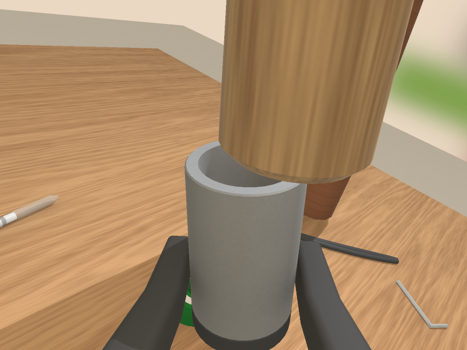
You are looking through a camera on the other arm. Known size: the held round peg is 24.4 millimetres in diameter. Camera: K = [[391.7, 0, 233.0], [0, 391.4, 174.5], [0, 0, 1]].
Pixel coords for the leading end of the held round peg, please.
(292, 153)

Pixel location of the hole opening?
(246, 162)

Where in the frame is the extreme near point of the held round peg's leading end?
(295, 182)

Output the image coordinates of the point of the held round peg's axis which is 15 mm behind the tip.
(307, 59)

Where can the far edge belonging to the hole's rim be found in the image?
(249, 142)

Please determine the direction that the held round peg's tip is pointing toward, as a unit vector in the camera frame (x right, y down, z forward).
[-0.07, 0.89, 0.46]

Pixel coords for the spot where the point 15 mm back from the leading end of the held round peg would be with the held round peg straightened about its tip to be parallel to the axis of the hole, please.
(301, 59)

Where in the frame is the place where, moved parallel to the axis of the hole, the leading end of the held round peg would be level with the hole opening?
(282, 253)

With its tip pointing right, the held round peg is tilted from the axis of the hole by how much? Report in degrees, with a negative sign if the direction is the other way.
-3

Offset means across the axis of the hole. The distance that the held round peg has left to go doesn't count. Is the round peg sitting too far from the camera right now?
No

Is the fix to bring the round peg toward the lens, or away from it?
Away from the lens, 36.5 mm.
